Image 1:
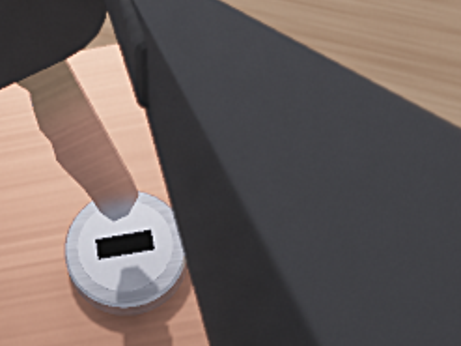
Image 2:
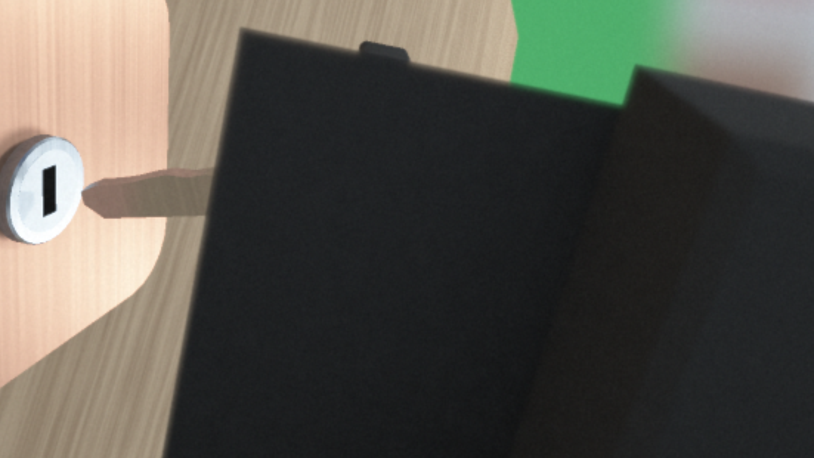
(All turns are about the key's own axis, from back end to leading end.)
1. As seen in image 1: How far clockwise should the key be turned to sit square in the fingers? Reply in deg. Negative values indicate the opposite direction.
8
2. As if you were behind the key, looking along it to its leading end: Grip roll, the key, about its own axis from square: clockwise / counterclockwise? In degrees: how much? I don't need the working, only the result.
Counterclockwise, 8°
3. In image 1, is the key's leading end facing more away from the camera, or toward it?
Away
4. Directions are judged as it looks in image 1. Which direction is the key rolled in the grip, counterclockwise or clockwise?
Counterclockwise
